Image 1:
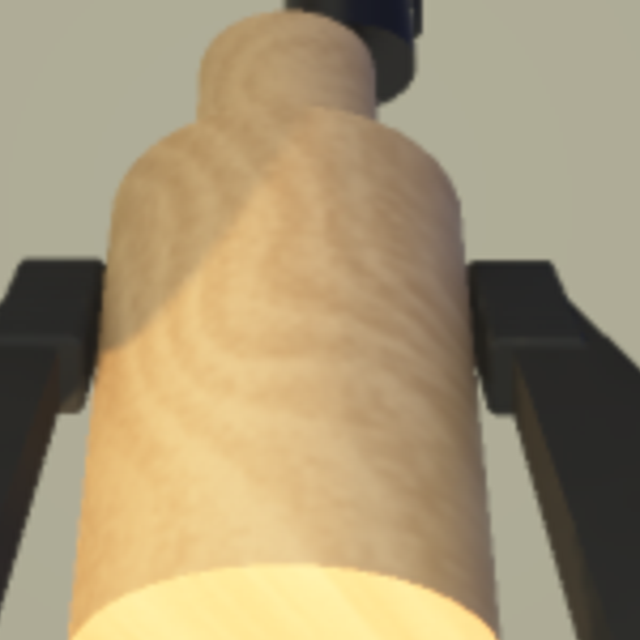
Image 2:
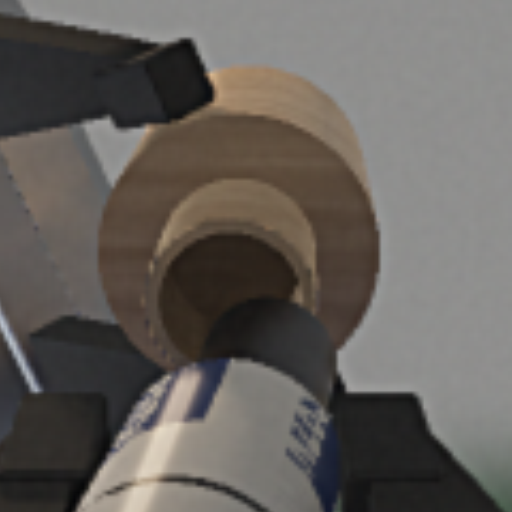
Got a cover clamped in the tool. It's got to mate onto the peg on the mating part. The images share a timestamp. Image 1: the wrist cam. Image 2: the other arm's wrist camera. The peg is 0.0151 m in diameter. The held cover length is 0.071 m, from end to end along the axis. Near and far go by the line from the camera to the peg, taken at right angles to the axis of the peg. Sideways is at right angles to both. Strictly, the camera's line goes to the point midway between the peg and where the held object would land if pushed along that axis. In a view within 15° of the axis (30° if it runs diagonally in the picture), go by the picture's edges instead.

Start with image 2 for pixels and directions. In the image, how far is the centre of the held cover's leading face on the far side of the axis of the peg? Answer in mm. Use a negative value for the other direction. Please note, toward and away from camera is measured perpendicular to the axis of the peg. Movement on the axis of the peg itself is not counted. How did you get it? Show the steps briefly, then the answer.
Image 2: leading end at (230, 303), peg at (269, 361)
Image 1: leading end at (287, 75), peg at (350, 68)
Let g be the gap along the axis, d the offset away from image 2's camera, and s the offset to the right in image 2
s ≈ -6.6 mm
In image 2 it looks 4.6 mm out along the axis: 0.35 g - 0.94 d - 0.05 s = 4.6
In image 1 it looks 0.5 mm out along the axis: 0.76 g - 0.44 d + 0.48 s = 0.5
Solving: g = 2.8 mm, d = -3.5 mm
=> -3.5

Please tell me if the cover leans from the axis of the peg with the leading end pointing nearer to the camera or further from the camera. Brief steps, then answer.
Leading end at (230, 303)
50 mm back along its center line: (245, 211)
If it were straight, that would be at (281, 198)
The difference has a component of 25.3 px further from the camera
At about 6.85 px/mm, that's 25.3 / 6.85 = 3.7 mm
Its tail end leans asin(3.7 / 50) = 4° that way, so its leading end points nearer to the camera
=> Nearer

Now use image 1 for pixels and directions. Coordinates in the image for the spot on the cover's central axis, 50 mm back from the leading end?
(285, 453)

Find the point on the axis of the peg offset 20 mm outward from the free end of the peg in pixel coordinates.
(355, 211)

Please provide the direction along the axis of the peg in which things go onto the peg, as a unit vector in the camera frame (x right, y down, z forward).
[0.00, -0.81, 0.59]

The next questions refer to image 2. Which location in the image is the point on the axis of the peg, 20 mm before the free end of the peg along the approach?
(289, 308)

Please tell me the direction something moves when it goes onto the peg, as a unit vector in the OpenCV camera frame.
[-0.15, 0.36, -0.92]

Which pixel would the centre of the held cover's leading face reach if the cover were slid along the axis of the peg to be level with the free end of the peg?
(226, 310)

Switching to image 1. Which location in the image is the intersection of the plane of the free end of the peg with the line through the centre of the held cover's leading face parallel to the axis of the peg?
(287, 56)
